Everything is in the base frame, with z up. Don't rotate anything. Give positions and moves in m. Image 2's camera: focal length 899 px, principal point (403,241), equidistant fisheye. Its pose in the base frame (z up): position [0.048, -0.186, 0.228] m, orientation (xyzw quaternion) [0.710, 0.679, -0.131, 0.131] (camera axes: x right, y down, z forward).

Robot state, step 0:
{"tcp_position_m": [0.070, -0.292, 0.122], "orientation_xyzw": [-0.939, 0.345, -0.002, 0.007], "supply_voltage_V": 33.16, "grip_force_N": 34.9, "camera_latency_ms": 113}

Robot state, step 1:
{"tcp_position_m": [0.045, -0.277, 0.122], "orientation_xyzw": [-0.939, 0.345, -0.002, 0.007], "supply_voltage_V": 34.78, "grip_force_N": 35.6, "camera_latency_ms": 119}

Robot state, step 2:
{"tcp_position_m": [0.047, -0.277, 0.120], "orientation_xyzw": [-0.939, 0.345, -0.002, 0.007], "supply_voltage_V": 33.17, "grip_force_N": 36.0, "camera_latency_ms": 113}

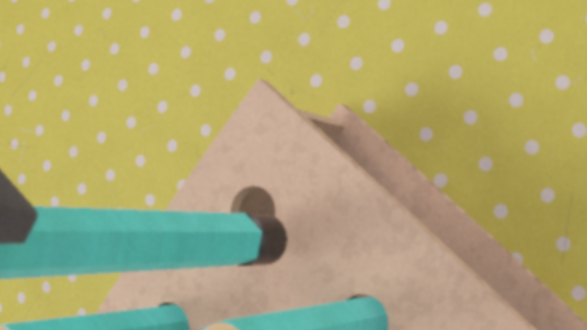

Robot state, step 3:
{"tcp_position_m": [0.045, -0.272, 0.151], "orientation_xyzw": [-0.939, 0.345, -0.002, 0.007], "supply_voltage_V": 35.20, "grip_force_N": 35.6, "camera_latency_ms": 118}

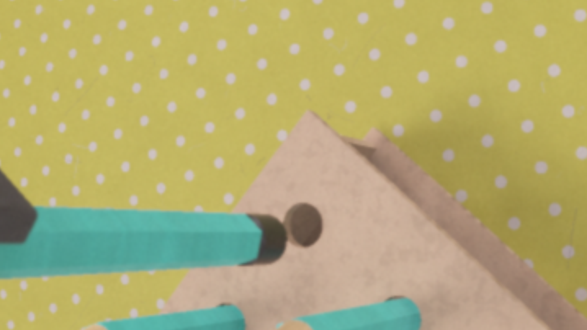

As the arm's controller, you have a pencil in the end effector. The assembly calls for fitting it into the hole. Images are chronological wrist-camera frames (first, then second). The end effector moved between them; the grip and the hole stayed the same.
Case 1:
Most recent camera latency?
118 ms

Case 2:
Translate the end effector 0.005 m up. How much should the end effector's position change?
[0.000, 0.000, 0.005]

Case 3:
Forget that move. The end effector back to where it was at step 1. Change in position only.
[0.000, -0.005, -0.029]
